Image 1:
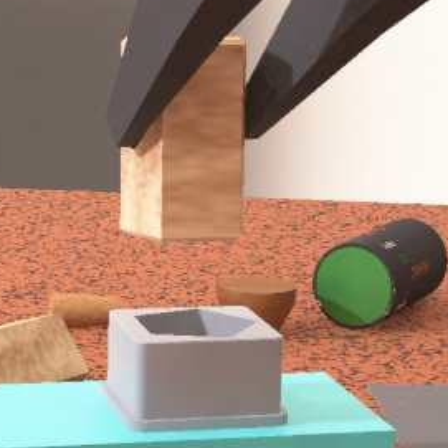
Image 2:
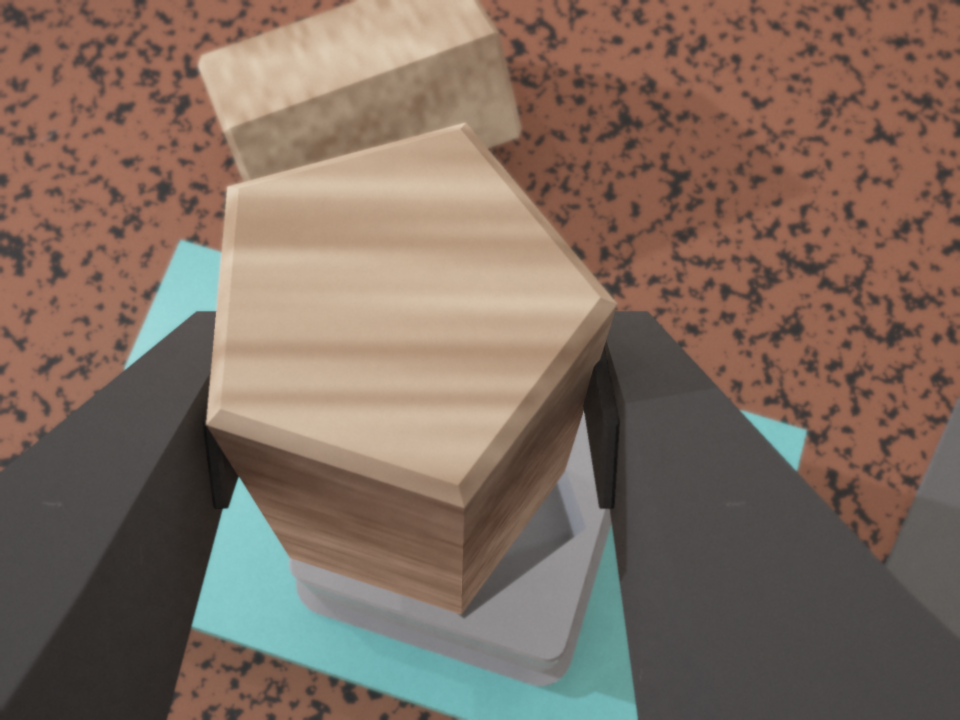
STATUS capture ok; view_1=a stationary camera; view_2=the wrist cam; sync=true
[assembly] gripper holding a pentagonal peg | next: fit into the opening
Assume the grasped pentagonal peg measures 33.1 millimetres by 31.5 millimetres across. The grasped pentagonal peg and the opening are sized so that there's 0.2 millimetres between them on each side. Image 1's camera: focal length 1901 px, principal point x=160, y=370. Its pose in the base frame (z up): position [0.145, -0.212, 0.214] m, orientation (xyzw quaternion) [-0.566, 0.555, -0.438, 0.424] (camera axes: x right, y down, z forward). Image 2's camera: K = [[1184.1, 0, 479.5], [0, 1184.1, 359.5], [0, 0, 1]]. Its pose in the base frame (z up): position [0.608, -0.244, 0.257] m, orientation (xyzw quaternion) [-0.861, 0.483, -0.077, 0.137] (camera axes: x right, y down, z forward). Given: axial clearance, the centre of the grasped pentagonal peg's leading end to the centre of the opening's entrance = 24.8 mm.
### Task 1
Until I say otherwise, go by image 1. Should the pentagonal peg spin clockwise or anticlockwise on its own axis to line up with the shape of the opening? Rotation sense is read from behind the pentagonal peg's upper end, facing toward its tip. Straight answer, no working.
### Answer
clockwise
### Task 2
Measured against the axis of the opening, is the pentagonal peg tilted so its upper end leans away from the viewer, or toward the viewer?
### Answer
away
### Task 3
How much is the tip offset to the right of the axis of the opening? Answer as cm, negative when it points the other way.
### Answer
-0.27
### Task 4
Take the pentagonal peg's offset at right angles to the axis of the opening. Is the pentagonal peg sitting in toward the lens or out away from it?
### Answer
in
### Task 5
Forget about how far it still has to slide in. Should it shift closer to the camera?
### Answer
No
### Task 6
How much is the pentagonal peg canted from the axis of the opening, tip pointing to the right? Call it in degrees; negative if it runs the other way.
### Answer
+1
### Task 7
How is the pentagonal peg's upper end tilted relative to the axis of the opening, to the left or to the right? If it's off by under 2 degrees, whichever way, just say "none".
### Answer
none
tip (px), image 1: x=186, y=235
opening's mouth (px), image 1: x=194, y=323
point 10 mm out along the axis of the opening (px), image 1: x=195, y=286
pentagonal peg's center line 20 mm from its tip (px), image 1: x=187, y=157
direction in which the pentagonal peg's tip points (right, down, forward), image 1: [-0.01, 0.98, 0.20]
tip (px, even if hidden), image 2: x=416, y=473
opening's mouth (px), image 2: x=464, y=489
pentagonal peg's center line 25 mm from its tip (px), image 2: x=408, y=403
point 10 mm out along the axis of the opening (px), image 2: x=463, y=473
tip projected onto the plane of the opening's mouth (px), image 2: x=425, y=513
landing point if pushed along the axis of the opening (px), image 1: x=184, y=328
